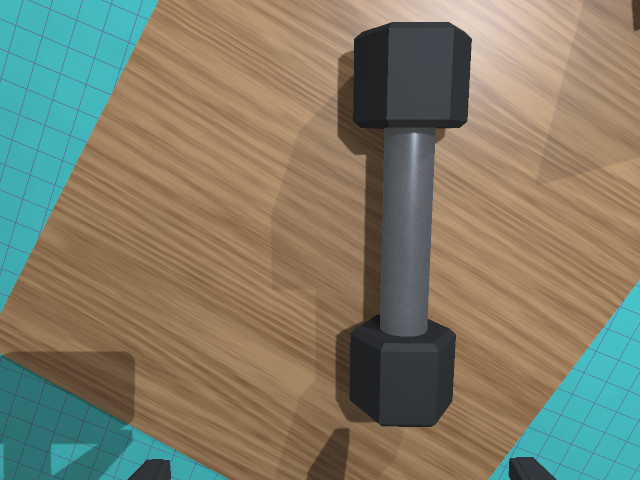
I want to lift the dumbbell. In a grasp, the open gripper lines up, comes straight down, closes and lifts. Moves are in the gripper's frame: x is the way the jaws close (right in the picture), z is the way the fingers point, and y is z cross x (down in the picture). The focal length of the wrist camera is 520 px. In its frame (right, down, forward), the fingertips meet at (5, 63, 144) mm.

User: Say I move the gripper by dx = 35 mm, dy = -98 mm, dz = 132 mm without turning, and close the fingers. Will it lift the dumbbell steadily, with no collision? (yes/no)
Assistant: no

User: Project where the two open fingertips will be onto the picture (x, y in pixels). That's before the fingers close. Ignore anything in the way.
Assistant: (309, 121) and (500, 117)

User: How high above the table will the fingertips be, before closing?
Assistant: 16 mm

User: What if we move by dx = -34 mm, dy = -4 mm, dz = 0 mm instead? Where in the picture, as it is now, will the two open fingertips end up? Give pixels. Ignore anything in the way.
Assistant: (50, 455) and (385, 453)

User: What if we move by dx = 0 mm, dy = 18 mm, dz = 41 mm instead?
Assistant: (209, 443) and (467, 442)

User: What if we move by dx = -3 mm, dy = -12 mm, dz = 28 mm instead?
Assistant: (185, 384) and (472, 381)
